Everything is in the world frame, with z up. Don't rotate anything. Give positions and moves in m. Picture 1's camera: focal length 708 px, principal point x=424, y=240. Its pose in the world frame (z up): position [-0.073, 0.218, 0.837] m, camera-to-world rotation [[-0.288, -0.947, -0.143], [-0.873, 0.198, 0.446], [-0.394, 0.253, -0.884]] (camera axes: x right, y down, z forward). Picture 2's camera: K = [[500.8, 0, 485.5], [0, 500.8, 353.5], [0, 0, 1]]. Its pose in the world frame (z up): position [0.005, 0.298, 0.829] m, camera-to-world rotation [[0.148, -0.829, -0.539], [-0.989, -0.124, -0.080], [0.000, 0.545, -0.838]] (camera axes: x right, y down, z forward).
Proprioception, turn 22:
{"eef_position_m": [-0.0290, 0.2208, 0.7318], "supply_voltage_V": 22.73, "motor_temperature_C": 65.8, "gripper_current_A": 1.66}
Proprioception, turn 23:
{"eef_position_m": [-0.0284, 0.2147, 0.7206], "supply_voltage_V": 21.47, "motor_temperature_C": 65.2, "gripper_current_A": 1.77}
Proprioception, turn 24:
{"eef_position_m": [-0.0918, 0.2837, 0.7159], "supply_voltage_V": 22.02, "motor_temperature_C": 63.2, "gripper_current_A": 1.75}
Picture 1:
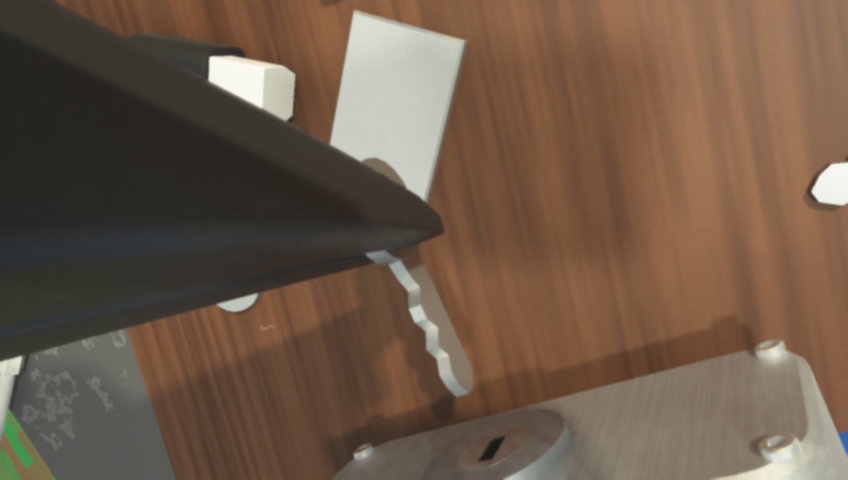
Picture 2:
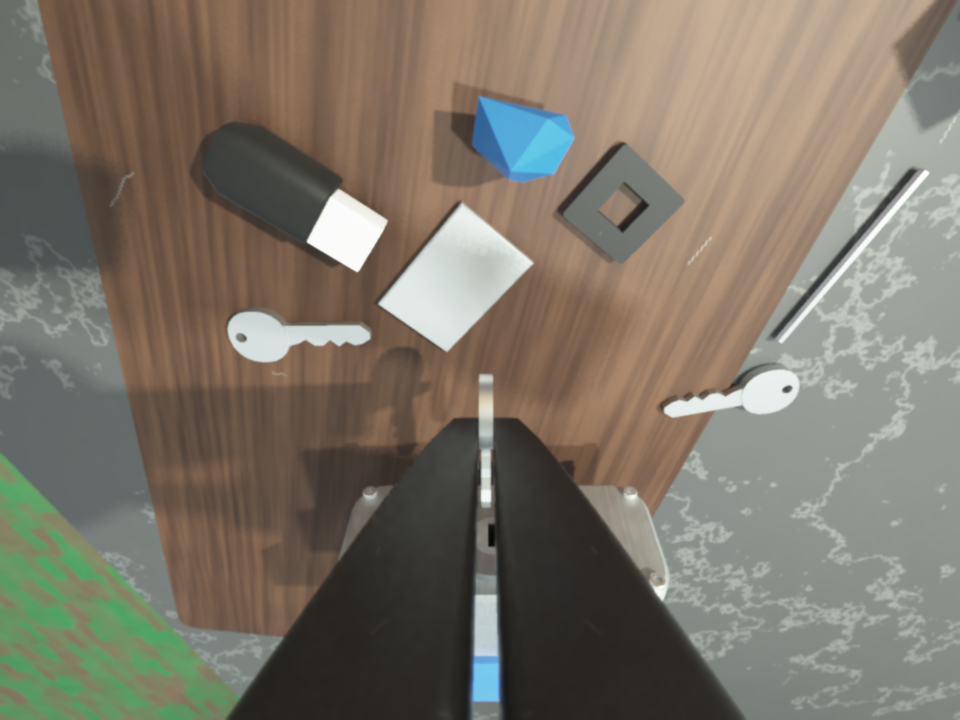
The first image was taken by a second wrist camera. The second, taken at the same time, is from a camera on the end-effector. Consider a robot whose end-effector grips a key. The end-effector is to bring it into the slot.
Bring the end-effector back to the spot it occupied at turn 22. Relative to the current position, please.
[0.0628, -0.0629, 0.0159]
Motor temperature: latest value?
63.2 C
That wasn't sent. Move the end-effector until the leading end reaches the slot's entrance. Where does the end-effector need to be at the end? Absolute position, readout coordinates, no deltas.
[-0.1022, 0.2798, 0.7195]
